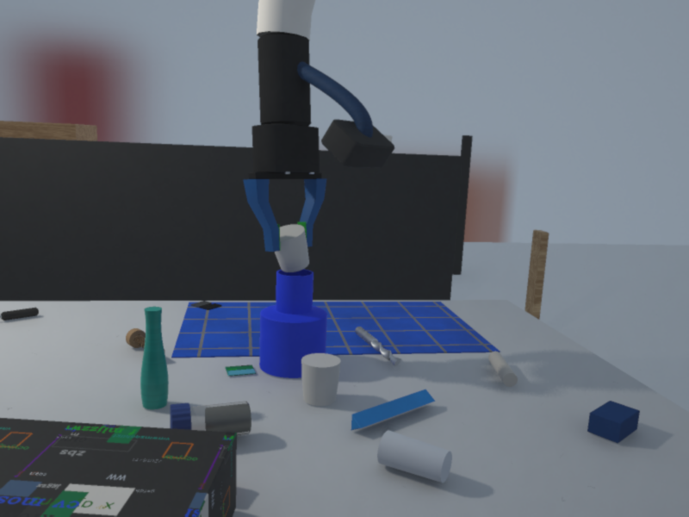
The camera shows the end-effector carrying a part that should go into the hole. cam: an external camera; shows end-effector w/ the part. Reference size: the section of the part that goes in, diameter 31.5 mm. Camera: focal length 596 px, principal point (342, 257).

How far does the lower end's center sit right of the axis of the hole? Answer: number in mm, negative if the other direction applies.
0
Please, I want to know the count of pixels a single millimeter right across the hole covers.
1.0
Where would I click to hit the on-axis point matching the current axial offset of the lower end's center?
(295, 266)
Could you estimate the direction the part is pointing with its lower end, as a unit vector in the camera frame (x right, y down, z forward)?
[0.18, 0.87, 0.46]
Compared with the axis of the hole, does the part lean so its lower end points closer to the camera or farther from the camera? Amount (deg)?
farther, 16°
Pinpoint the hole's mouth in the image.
(295, 272)
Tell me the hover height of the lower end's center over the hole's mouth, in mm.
6 mm
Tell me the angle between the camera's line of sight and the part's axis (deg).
63°
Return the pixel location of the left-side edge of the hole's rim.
(278, 272)
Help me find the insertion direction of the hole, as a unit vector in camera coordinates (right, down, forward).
[-0.04, 0.98, 0.19]
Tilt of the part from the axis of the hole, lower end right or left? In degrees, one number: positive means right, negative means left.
14
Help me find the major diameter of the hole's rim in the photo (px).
34 px
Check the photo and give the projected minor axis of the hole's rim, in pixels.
7 px
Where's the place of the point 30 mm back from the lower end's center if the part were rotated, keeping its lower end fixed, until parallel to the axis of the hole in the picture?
(296, 234)
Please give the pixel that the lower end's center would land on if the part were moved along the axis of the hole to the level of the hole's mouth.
(294, 271)
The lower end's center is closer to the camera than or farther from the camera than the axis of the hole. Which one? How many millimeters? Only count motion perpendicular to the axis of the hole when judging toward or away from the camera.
Unclear from this view: probably between 4 mm closer and 15 mm farther. I'd look again from closer, or from another side.
